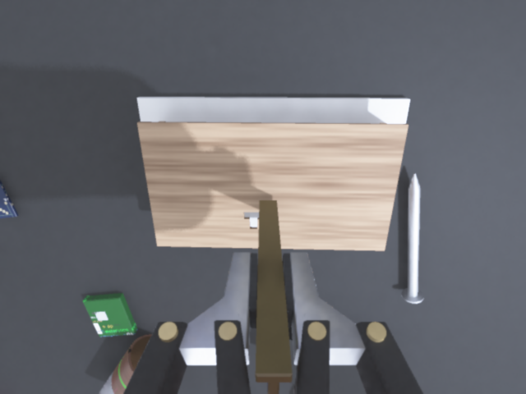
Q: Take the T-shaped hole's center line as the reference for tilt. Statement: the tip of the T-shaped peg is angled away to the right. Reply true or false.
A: false
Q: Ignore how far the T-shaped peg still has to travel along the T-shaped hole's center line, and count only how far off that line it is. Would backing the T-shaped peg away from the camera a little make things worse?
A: No
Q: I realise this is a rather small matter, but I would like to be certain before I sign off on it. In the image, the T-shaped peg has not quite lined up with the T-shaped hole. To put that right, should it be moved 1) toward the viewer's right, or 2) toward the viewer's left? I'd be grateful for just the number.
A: 2
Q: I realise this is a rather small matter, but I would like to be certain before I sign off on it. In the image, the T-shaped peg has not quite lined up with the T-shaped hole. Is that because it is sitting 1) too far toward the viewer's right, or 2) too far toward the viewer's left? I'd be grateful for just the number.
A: 1
